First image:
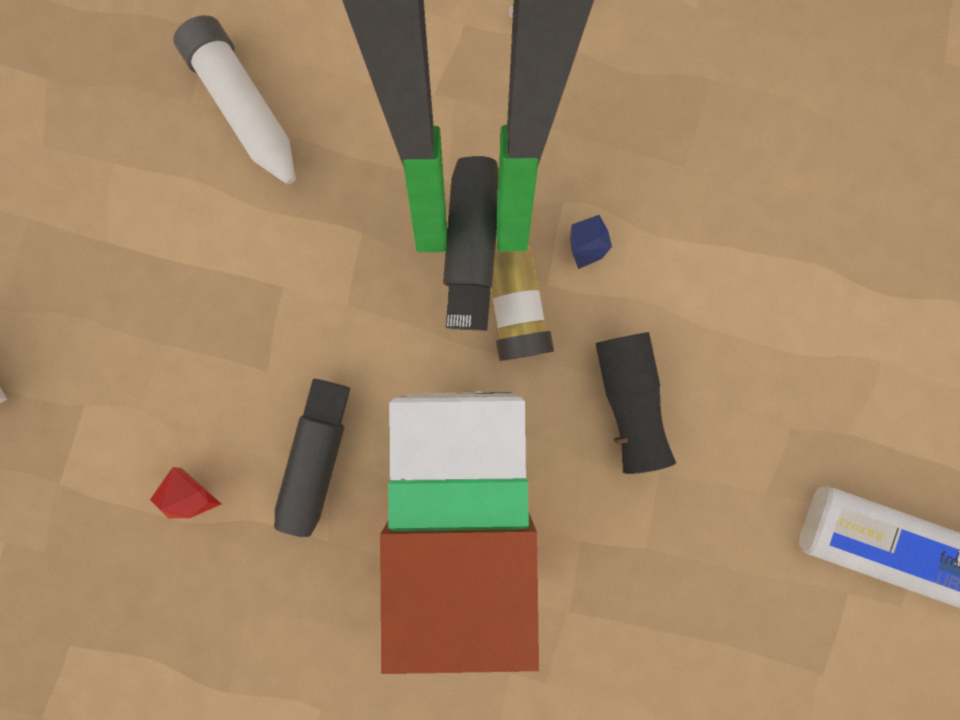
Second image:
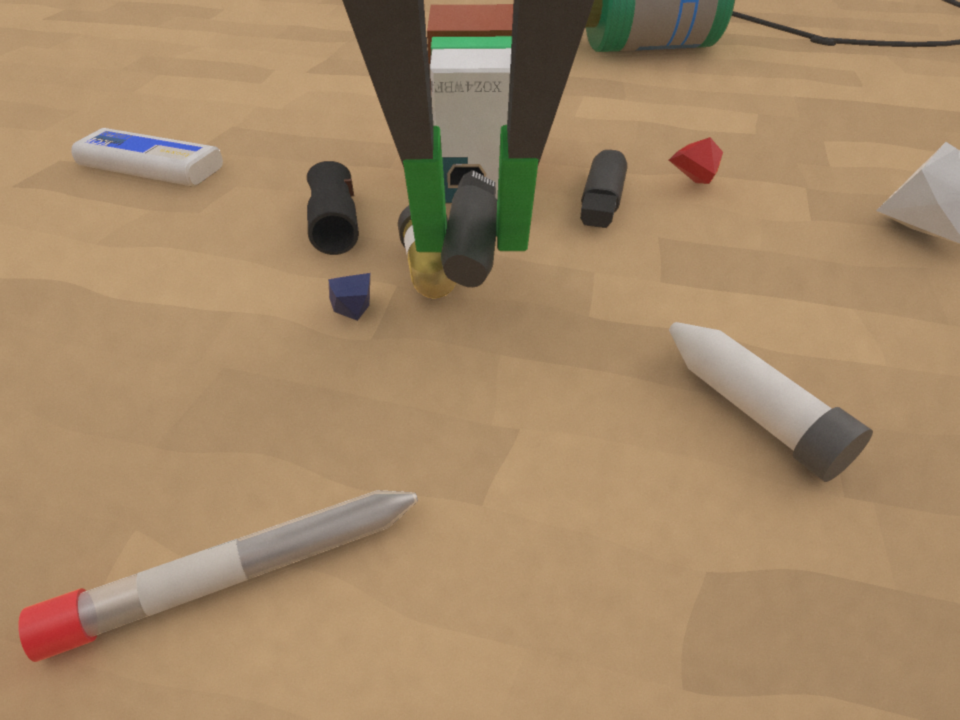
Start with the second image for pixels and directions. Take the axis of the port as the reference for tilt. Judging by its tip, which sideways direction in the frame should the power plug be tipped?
Left

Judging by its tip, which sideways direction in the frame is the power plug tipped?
Right

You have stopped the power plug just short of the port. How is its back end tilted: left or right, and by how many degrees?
Left, 5.2°

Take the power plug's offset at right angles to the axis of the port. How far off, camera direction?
7 mm too close to the camera.

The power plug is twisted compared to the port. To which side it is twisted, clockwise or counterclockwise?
Clockwise

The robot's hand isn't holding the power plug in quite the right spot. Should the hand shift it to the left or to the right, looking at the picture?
It should shift it to the left.

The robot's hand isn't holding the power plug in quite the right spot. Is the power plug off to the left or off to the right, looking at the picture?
It's off to the right.
